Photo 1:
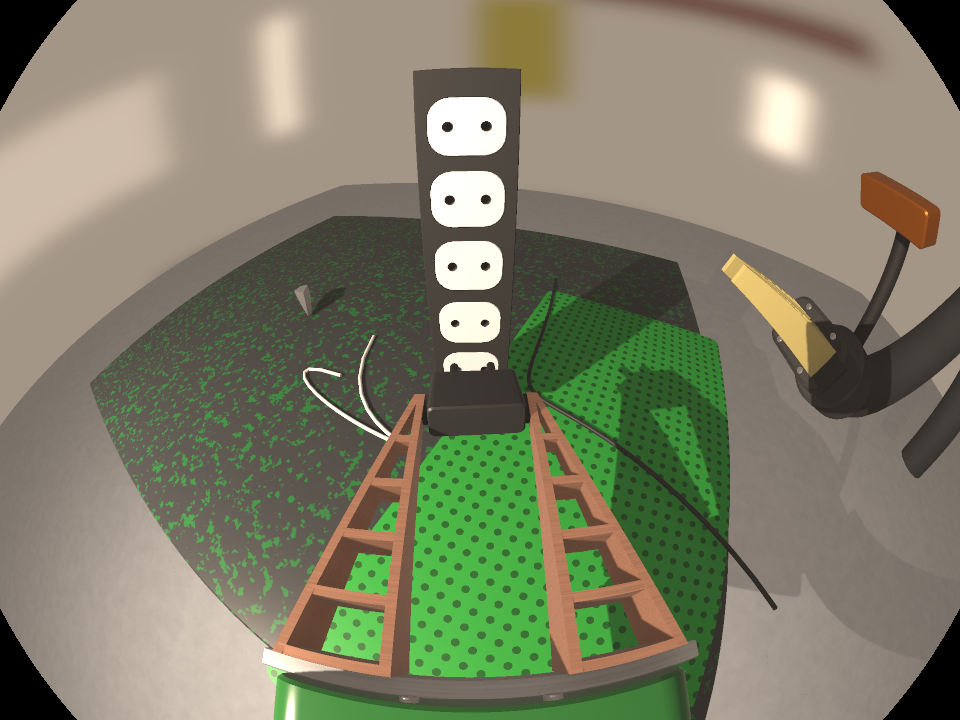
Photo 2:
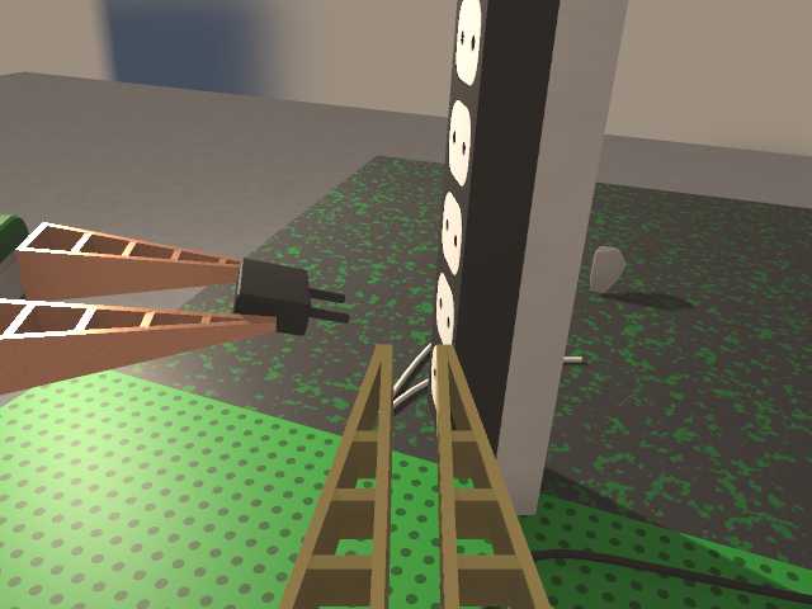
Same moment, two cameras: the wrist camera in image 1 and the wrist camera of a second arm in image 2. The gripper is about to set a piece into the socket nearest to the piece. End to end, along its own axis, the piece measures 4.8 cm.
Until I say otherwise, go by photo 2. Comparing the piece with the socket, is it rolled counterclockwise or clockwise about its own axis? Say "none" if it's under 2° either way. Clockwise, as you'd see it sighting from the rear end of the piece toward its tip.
none

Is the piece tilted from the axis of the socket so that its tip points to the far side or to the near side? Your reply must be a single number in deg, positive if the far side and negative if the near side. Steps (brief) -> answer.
If it were straight, the piece would be seen about 87° from end-on
It's seen about 79° from end-on
Its rear end leans 87 - 79 = 8° to the near side, so its tip points to the far side
=> +8

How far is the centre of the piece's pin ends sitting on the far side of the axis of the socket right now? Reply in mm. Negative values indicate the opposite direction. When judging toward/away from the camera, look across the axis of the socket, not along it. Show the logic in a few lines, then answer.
Photo 2: tip at (346, 308), socket at (444, 313)
Photo 1: tip at (472, 365), socket at (470, 323)
Let g be the gap along the axis, d the offset away from photo 2's camera, and s the offset downward in photo 2
s ≈ -2.8 mm
In photo 2 it looks 44.0 mm out along the axis: 0.98 g + 0.2 d = 44.0
In photo 1 it looks 1.3 mm across the axis (right is positive): -0.87 d + 0.49 s = 1.3
Solving: g = 45.5 mm, d = -3.1 mm
=> -3.1
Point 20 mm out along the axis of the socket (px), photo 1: (470, 342)
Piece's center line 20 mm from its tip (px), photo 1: (474, 385)
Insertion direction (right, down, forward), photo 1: [-0.02, -0.65, 0.76]
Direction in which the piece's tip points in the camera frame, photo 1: [-0.06, -0.45, 0.89]
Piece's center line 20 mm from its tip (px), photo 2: (302, 301)
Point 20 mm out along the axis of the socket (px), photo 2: (401, 313)
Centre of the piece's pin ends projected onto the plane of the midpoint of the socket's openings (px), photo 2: (445, 306)
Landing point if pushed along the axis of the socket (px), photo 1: (472, 318)

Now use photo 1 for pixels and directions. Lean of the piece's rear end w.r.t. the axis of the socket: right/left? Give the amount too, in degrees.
2° right

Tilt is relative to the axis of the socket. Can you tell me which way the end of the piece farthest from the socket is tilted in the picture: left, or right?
Right
